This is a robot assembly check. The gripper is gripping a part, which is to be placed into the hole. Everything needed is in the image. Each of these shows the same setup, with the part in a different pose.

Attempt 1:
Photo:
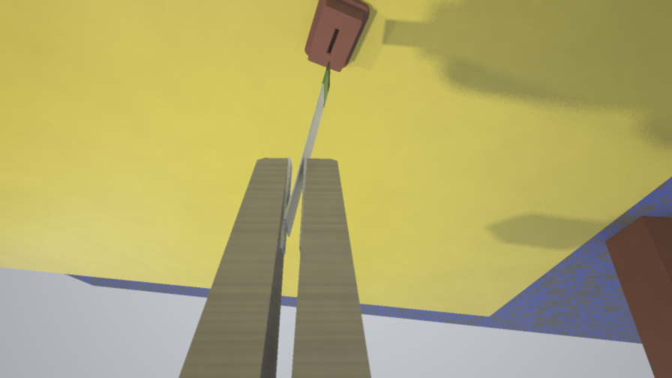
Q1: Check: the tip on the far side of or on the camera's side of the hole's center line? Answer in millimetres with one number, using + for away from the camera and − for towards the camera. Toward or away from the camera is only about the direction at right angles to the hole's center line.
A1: -1
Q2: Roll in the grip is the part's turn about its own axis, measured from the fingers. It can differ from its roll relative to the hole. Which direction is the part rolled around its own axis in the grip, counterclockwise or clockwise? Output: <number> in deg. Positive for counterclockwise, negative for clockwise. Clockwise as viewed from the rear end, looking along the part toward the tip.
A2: 0
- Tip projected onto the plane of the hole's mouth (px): [336, 39]

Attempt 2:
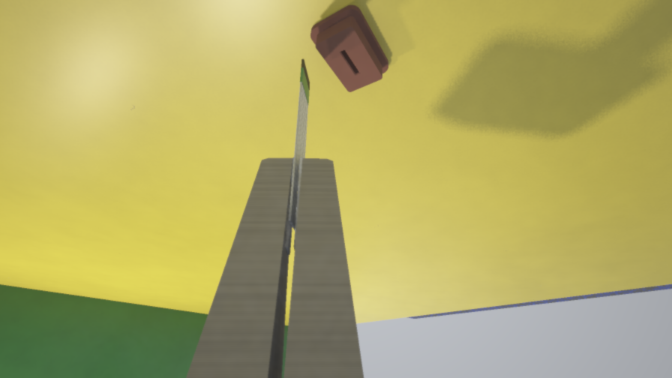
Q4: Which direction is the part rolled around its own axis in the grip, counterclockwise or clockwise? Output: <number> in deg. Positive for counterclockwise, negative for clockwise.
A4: +9
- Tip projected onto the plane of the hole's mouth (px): [307, 60]

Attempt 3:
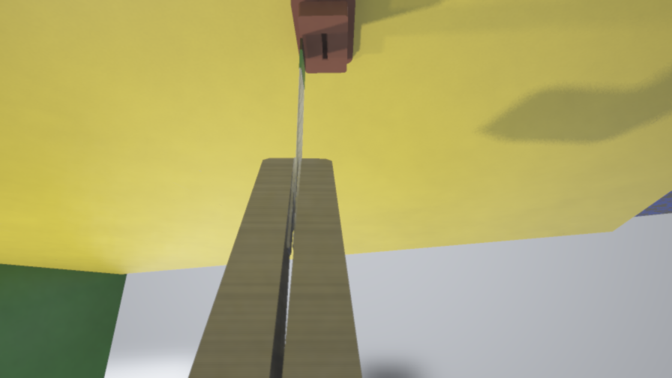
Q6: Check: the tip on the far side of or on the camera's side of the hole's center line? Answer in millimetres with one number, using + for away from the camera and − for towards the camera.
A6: +1
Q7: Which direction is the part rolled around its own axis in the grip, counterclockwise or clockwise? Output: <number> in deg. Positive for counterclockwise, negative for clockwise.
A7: +2
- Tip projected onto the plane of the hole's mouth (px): [303, 47]

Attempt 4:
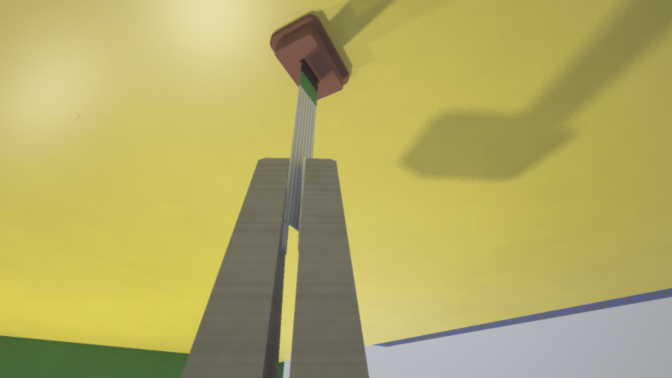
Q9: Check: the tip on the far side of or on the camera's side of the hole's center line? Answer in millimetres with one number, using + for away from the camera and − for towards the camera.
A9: 0
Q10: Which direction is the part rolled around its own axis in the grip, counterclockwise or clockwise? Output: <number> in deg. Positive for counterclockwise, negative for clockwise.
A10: +29
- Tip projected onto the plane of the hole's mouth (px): [310, 71]

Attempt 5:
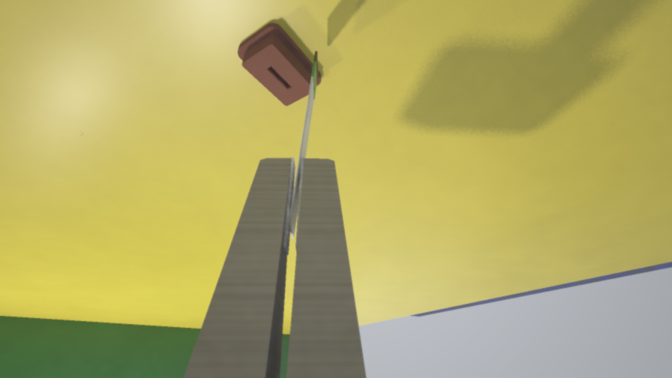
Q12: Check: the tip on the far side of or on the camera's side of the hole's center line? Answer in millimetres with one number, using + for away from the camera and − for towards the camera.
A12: -9
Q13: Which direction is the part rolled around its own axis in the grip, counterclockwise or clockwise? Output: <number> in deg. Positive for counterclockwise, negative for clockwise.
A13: 0
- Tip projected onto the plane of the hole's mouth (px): [316, 60]

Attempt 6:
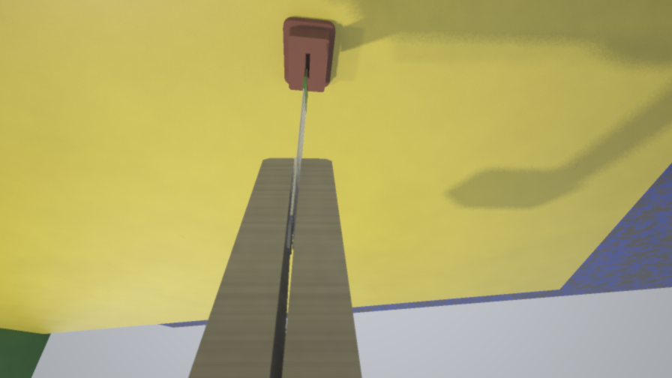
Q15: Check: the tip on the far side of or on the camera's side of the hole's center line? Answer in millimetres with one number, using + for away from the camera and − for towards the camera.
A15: -3
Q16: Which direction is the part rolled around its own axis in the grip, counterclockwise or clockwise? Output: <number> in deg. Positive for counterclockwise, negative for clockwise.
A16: 0
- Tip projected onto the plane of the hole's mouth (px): [307, 59]

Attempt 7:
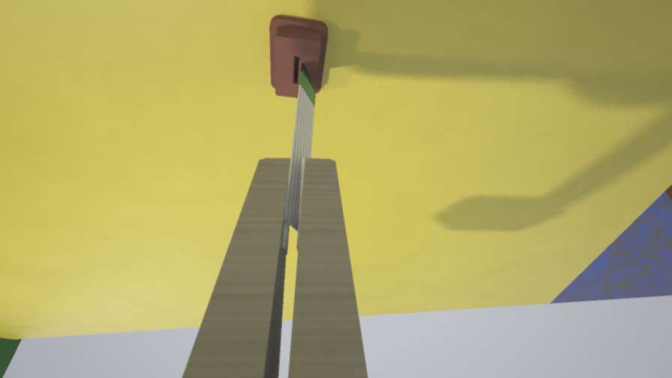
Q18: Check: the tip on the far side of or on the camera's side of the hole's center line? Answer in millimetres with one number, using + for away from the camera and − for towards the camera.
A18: 0
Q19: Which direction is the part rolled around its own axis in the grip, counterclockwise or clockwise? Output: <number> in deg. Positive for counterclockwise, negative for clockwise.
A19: +25
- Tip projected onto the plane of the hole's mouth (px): [309, 73]

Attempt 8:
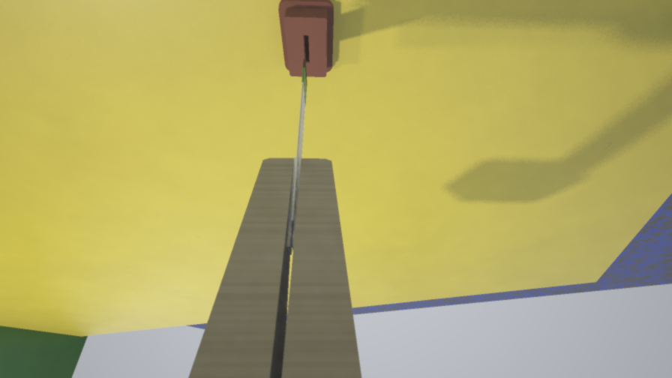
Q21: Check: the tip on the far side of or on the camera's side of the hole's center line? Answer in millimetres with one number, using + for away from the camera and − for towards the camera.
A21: 0
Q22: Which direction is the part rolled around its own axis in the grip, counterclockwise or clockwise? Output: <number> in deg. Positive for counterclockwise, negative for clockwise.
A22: 0
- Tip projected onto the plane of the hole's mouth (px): [306, 49]
